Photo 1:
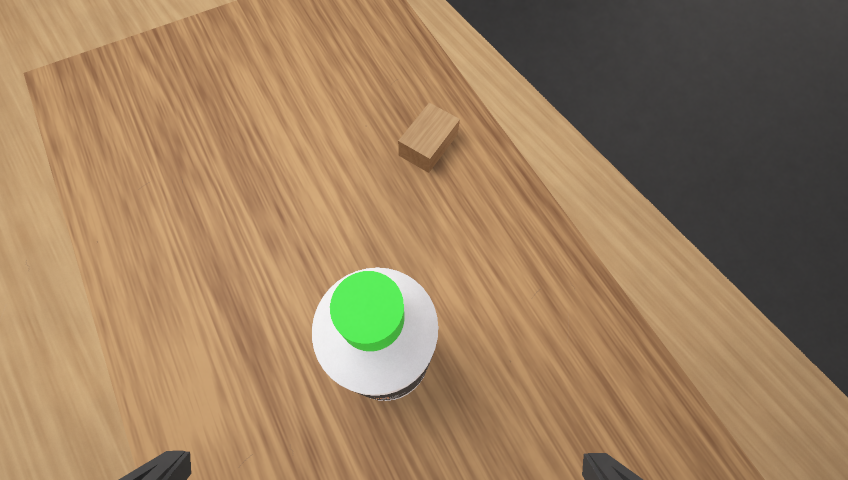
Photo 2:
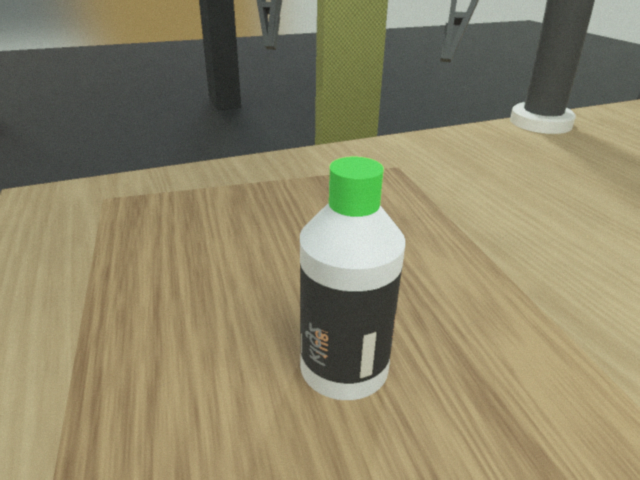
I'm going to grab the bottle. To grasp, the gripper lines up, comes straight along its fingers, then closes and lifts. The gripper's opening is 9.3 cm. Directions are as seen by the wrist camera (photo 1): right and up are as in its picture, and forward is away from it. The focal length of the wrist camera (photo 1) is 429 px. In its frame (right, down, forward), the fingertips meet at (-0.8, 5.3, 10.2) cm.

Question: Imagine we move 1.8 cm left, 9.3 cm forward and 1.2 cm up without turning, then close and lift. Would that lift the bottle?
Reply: Yes.

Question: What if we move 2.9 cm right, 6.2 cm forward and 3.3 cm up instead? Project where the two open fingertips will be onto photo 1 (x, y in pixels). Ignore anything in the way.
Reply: (356, 291) and (599, 295)

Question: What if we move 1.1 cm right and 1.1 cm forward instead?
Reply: (255, 440) and (608, 442)

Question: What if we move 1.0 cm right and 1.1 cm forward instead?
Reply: (253, 440) and (606, 442)

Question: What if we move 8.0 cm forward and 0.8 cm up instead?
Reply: (294, 345) and (513, 347)

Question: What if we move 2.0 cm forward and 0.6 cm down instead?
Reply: (229, 447) and (557, 449)

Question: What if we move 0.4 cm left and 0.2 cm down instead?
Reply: (174, 471) and (565, 473)
